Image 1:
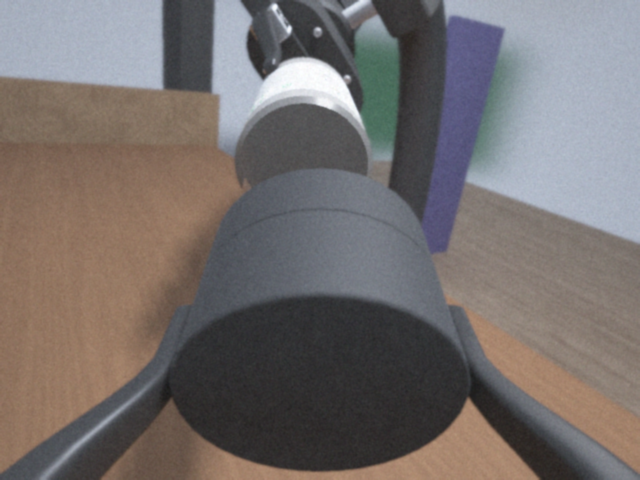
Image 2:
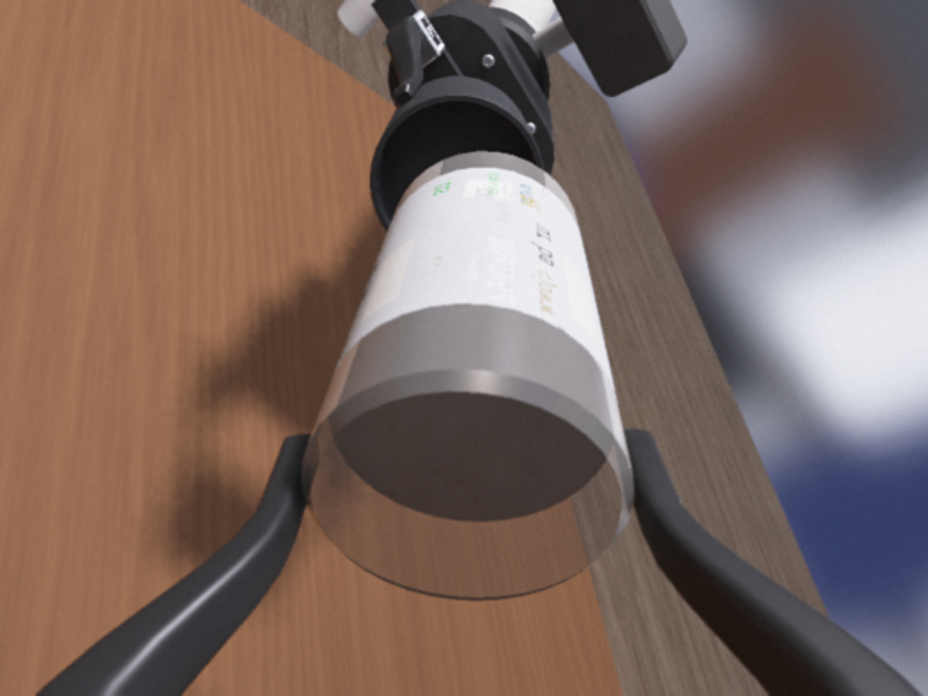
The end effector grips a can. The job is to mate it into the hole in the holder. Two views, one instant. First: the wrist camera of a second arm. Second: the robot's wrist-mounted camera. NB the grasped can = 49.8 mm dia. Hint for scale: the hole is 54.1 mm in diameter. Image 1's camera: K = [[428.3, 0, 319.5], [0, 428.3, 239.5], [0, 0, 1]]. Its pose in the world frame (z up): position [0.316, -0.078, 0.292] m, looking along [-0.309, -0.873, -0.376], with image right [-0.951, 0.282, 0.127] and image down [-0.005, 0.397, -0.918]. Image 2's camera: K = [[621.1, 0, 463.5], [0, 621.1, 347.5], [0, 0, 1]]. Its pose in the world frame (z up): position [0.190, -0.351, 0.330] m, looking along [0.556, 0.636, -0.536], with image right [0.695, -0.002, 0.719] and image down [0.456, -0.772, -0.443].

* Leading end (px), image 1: (304, 168)
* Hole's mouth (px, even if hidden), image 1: (319, 262)
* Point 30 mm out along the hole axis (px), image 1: (319, 205)
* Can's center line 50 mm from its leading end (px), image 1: (303, 128)
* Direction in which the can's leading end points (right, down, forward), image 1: [0.03, 0.51, -0.86]
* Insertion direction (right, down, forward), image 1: [0.00, 0.59, -0.80]
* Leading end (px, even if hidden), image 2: (484, 241)
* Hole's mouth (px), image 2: (457, 187)
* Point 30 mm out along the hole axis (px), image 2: (456, 216)
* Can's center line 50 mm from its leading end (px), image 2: (476, 349)
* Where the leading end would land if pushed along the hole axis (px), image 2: (479, 192)
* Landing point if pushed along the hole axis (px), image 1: (299, 247)
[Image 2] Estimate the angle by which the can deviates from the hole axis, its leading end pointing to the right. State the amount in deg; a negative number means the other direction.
4
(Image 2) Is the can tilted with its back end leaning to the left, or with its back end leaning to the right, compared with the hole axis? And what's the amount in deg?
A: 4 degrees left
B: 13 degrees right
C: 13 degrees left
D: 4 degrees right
A
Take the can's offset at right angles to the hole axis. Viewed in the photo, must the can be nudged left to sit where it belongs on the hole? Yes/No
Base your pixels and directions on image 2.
Yes
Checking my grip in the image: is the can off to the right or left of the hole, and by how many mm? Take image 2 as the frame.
Right, 7.5 mm
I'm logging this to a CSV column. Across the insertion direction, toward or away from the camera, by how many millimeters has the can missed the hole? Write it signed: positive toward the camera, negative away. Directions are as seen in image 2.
-2.0
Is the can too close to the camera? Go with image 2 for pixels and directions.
No.
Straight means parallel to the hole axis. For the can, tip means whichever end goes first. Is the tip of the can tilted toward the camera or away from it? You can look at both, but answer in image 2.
toward
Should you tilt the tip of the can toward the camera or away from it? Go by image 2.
away
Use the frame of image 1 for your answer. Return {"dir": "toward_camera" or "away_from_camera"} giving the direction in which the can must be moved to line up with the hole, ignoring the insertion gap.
{"dir": "away_from_camera"}
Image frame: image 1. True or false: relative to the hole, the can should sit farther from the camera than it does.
True
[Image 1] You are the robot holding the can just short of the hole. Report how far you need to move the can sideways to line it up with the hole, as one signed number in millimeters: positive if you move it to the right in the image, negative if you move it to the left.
+5.8 mm
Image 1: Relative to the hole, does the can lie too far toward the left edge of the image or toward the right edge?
It lies too far toward the left edge.
